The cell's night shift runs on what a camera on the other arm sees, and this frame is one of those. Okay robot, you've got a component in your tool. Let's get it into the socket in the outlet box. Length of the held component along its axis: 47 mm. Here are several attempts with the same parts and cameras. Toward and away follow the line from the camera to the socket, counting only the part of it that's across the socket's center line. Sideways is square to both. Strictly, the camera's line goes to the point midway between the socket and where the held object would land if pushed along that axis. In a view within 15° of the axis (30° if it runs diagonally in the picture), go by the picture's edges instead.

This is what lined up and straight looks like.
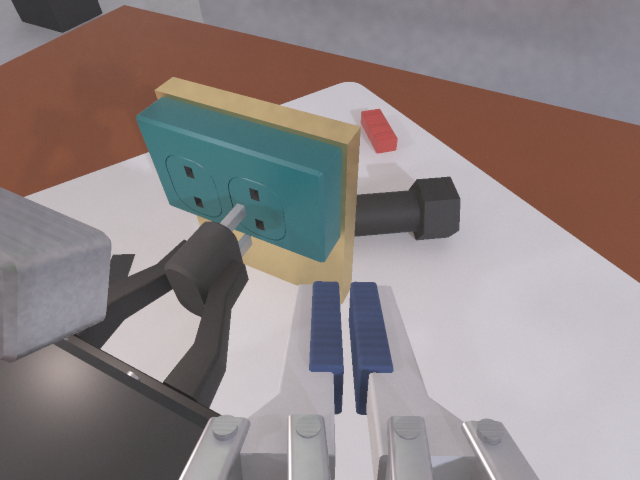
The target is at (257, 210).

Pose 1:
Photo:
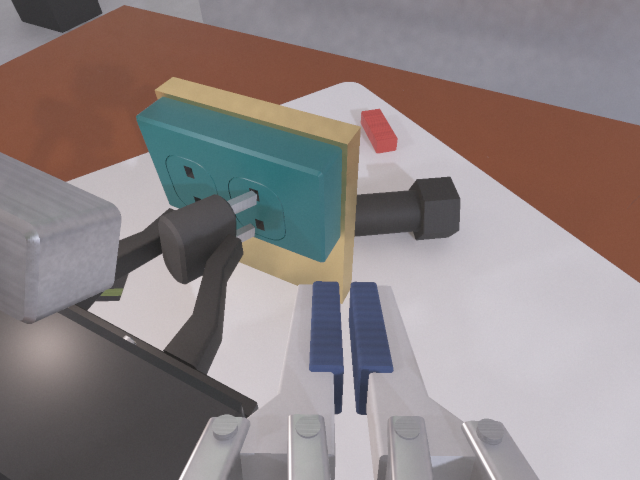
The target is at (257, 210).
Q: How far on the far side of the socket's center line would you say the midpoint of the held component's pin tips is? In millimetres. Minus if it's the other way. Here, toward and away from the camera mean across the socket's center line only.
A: -0.3

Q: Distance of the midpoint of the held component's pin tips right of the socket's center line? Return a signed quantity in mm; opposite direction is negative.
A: -0.2

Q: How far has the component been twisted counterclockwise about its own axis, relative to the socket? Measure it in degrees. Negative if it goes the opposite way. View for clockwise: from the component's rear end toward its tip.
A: -5

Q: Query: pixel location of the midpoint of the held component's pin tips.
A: (254, 213)

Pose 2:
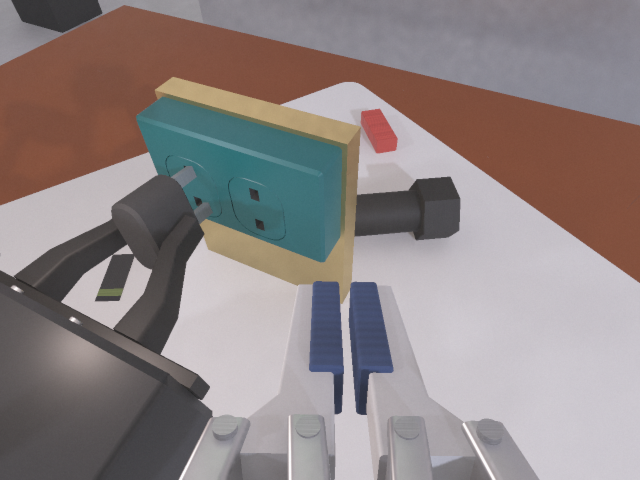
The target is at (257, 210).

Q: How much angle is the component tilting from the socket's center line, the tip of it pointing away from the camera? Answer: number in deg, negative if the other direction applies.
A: 8

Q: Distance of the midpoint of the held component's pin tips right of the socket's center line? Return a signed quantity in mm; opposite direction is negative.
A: -28.8

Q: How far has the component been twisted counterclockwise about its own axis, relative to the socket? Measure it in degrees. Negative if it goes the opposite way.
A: 19

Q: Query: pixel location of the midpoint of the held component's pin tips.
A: (200, 189)

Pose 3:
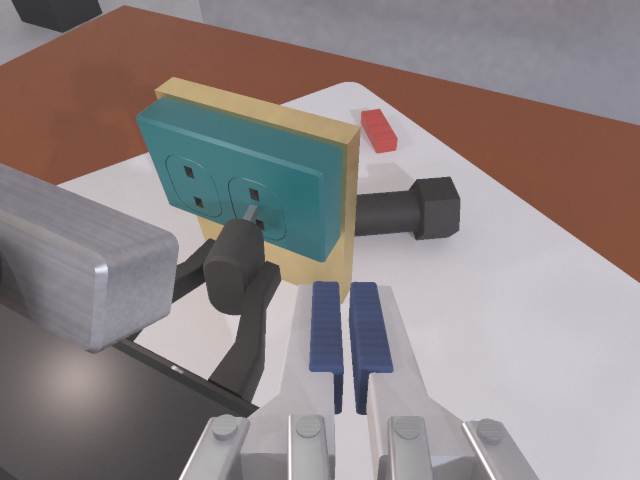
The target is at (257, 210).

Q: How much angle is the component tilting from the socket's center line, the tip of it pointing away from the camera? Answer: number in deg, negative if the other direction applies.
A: 18

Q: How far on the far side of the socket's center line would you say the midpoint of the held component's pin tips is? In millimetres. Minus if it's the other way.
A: 8.7

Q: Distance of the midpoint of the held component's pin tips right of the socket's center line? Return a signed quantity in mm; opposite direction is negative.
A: 4.6

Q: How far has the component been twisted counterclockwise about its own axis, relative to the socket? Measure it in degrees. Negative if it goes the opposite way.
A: 0

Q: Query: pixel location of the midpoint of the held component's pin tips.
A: (255, 226)
